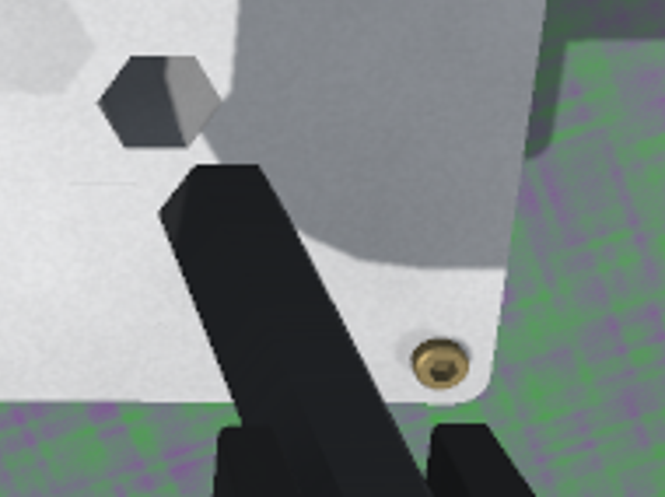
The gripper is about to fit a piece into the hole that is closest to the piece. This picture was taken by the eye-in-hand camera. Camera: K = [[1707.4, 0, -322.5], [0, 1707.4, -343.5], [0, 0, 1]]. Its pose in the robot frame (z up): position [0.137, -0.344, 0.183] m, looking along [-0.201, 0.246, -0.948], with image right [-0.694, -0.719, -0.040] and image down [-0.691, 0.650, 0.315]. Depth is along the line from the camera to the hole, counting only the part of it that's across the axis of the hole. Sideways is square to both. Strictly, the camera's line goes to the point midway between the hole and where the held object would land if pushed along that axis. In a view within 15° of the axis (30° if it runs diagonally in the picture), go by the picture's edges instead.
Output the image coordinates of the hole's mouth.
[159, 102]
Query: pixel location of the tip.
[221, 212]
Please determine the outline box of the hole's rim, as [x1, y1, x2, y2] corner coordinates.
[100, 55, 219, 149]
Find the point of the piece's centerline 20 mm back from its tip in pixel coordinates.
[294, 370]
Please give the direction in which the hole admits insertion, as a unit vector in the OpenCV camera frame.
[0.04, -0.32, 0.95]
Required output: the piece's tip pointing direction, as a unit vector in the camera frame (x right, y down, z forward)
[0.01, -0.32, 0.95]
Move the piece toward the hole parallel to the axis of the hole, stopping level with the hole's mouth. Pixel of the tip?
[191, 138]
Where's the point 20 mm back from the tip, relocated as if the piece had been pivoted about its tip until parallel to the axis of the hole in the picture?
[287, 368]
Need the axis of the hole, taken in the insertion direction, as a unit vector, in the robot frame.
[0.00, 0.00, -1.00]
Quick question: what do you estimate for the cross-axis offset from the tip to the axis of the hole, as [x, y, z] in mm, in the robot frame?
[5.2, -0.3, 0.0]
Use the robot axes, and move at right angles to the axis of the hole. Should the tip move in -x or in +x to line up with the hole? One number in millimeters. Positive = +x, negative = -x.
5.2
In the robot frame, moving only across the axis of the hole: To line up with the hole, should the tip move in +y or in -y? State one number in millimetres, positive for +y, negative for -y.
-0.3
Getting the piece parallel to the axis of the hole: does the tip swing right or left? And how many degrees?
right, 1°
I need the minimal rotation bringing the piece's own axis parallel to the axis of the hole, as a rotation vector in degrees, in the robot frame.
[-1, 1, 0]
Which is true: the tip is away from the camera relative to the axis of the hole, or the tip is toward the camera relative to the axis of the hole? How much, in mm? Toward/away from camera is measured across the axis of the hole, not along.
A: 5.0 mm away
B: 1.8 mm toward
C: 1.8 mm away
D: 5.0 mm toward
A
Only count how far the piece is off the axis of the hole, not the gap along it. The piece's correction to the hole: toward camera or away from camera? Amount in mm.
Toward camera, 5.0 mm.
